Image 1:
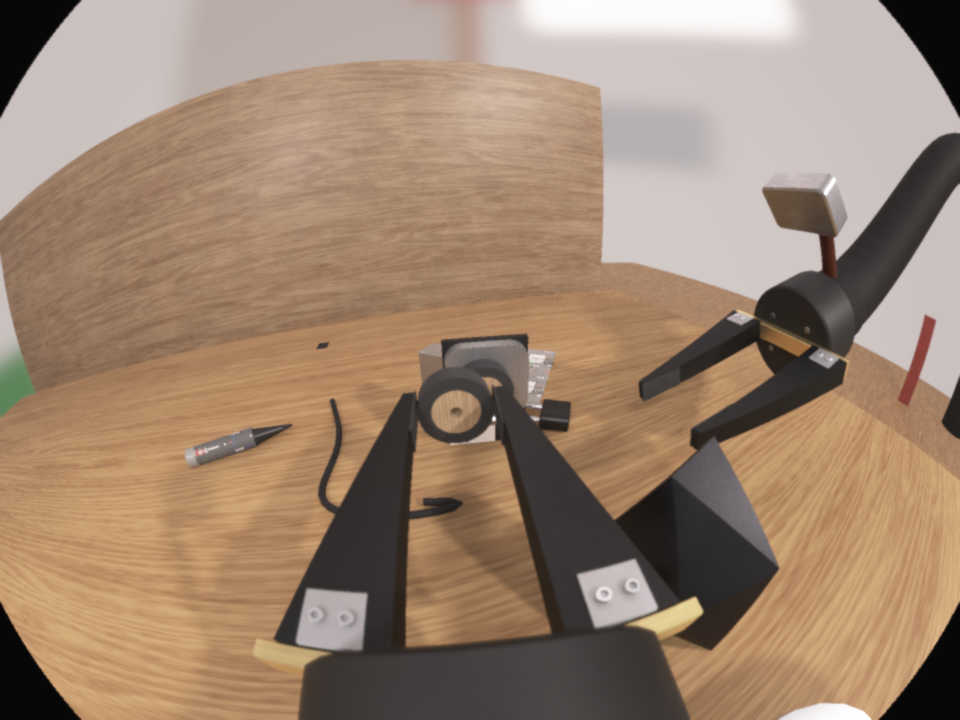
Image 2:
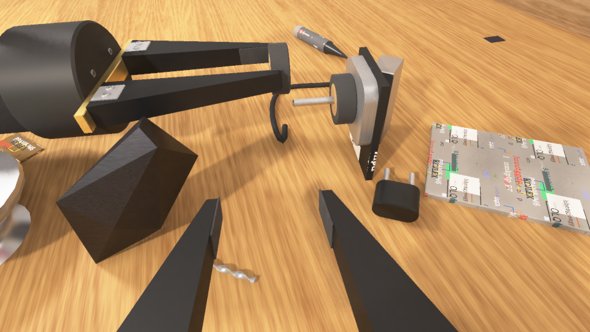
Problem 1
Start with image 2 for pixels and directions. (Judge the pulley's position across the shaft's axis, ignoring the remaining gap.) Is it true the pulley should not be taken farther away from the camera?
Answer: Yes

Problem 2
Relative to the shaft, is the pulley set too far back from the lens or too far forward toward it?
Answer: Too far back from the lens, 8.5 mm.

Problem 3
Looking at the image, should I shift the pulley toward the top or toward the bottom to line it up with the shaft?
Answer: Shift it toward the bottom of the image.

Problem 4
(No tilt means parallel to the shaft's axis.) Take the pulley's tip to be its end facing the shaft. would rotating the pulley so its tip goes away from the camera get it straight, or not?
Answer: no
